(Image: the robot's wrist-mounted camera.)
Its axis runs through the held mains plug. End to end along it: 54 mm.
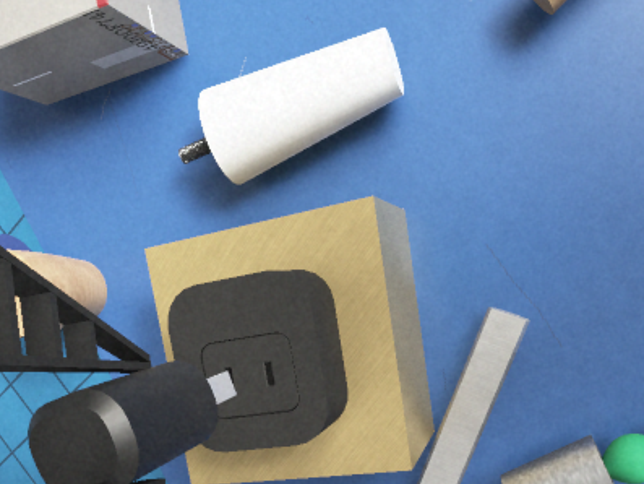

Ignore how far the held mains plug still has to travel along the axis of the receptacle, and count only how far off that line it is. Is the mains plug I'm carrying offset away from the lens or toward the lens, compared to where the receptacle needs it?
It's offset toward the lens.
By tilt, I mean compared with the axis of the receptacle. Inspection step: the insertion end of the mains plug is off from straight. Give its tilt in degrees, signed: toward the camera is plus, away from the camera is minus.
2°
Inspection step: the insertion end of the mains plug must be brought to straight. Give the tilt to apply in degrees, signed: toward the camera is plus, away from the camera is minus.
-2°
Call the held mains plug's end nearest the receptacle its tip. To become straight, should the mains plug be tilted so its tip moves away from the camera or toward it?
It should be tilted so its tip moves away from the camera.
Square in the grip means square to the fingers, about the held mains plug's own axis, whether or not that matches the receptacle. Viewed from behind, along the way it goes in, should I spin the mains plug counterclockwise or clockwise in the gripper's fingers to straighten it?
clockwise
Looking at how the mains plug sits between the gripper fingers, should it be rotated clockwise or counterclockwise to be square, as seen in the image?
Clockwise
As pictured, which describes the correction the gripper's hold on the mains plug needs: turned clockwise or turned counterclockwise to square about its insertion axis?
It needs to be turned clockwise.
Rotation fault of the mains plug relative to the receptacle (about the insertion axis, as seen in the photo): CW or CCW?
CCW
